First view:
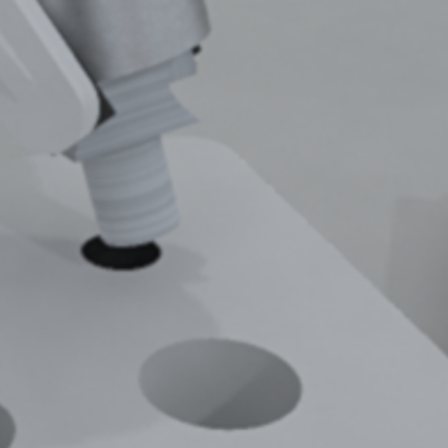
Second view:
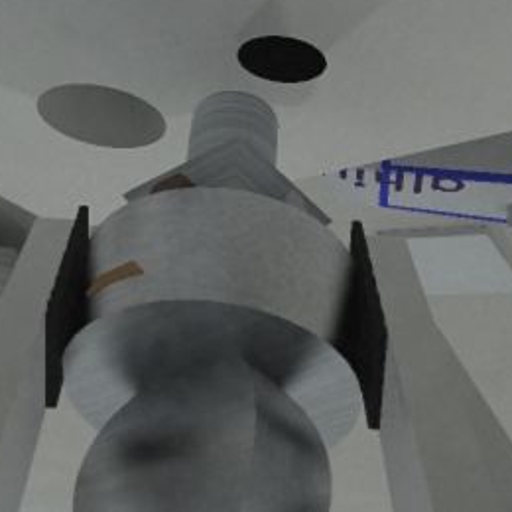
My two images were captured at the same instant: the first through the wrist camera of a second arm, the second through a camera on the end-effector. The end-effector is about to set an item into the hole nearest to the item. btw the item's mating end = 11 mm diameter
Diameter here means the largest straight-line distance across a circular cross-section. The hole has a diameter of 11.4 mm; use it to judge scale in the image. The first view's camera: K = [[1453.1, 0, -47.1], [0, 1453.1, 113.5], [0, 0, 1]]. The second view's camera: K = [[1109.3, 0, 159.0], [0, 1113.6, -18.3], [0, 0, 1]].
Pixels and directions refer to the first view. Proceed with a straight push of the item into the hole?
No. Tilt the item's back end 15° right and 9° towards the camera, pivoting on its tip. Shift the item 2.7 mm left and 6.3 mm away from the camera. Then slide it straight in.
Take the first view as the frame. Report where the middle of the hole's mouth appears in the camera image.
(121, 251)
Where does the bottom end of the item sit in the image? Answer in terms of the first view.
(141, 229)
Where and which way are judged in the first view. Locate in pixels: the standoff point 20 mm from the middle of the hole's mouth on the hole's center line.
(123, 120)
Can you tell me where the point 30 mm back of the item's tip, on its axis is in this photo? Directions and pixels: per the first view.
(86, 17)
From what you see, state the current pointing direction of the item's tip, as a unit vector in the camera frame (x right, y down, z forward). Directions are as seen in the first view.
[0.27, 0.94, 0.22]
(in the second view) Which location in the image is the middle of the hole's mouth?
(281, 60)
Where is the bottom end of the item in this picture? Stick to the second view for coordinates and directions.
(235, 120)
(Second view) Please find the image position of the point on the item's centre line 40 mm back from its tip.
(207, 407)
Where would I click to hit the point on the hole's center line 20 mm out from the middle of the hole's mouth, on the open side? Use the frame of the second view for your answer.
(264, 206)
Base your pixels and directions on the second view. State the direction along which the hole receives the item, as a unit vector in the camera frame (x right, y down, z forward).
[0.16, -0.81, 0.56]
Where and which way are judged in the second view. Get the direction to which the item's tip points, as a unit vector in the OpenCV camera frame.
[0.12, -0.62, 0.78]
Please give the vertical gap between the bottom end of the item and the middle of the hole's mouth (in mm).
6.9 mm
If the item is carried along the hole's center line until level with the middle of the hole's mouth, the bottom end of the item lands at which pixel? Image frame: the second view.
(241, 74)
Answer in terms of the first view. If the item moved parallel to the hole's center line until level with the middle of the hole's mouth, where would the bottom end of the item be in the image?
(140, 274)
